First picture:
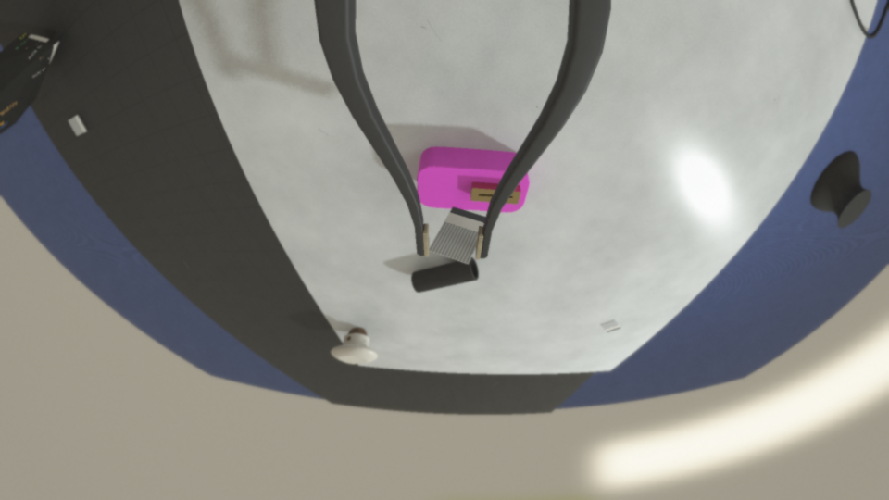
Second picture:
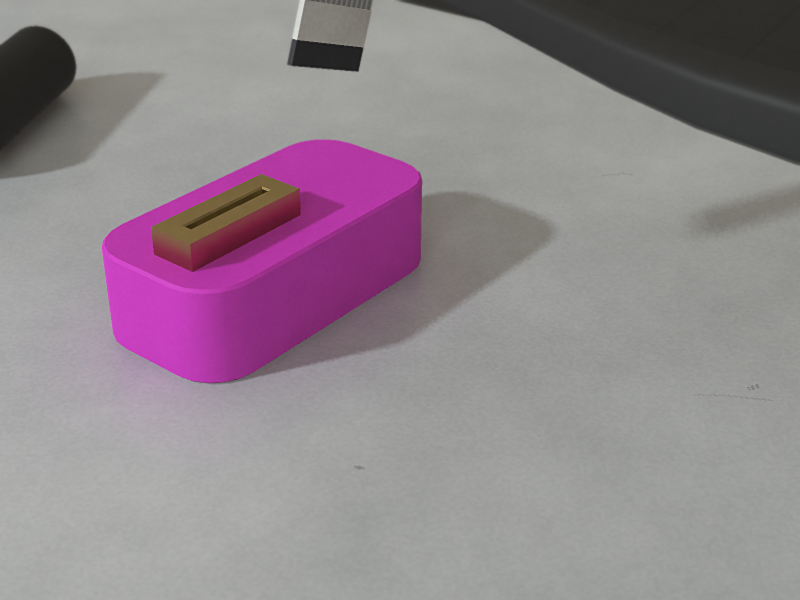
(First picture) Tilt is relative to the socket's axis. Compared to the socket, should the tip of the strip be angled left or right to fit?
Left.
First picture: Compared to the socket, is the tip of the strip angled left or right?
Right.
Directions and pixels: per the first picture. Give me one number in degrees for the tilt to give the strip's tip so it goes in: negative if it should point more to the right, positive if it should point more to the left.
+19°
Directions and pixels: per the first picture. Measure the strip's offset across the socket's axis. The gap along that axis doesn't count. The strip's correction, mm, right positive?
12.2 mm
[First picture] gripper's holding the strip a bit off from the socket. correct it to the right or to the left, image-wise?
to the right
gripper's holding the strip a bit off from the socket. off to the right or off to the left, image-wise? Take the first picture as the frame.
to the left
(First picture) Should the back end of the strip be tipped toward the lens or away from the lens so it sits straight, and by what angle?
Away from the lens, 3°
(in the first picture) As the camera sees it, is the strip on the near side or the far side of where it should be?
the near side
